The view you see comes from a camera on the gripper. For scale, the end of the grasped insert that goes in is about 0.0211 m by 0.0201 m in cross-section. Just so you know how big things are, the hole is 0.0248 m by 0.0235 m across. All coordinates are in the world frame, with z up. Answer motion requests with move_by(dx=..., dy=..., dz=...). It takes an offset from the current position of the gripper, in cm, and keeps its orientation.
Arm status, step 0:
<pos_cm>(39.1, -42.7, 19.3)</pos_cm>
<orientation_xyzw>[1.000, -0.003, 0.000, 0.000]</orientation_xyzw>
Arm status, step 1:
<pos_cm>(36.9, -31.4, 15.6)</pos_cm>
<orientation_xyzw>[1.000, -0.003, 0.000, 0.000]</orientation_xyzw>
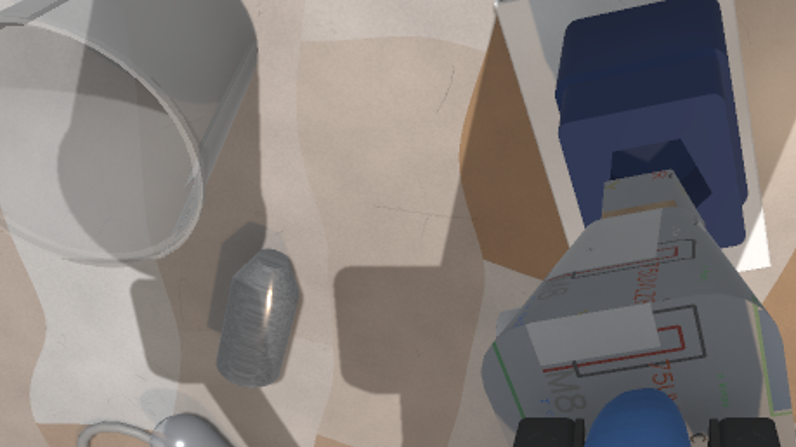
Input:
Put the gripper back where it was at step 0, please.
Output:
move_by(dx=2.2, dy=-11.3, dz=3.7)

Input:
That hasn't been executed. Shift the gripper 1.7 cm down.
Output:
move_by(dx=0.0, dy=0.0, dz=-1.7)

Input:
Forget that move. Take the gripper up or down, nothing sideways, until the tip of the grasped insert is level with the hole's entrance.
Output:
move_by(dx=0.0, dy=0.0, dz=-3.1)
